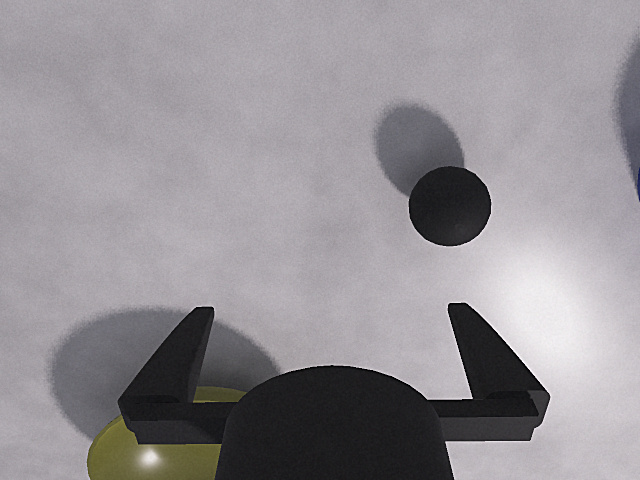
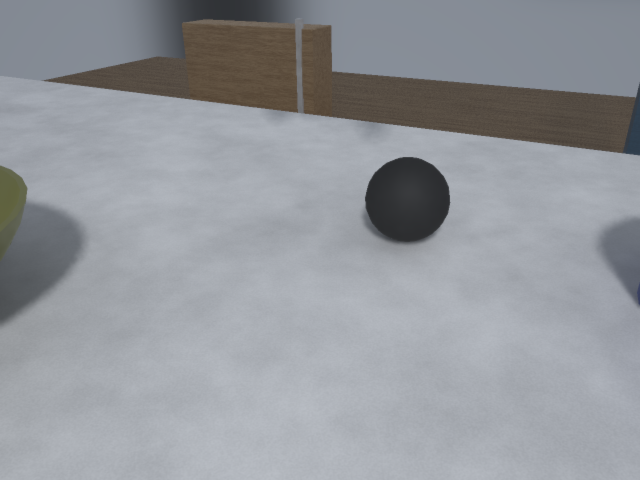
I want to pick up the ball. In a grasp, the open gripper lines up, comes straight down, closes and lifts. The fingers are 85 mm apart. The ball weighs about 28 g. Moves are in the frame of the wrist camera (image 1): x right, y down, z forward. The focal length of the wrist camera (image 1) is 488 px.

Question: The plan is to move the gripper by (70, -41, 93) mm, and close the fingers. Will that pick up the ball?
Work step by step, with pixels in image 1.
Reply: Open fingertips: (376, 212) and (530, 209)
Their height above the table: 27 mm
Way in: clear.
The fingers overlap it by 18 mm from their tips.
Width at the pads: 43 mm
Once gripped, the pads press on it about 10° from head-on.
Weight: about 28 g
Center of mass: (449, 206), 2 mm horizontally from the middle of where it's gripped
The pads can hold that.
Answer: Yes

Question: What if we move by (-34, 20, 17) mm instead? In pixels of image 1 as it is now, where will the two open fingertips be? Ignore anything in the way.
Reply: (138, 353) and (351, 350)

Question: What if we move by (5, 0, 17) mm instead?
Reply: (235, 304) and (448, 301)

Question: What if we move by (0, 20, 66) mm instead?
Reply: (242, 332) and (413, 329)

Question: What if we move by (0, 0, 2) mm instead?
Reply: (215, 309) and (446, 306)
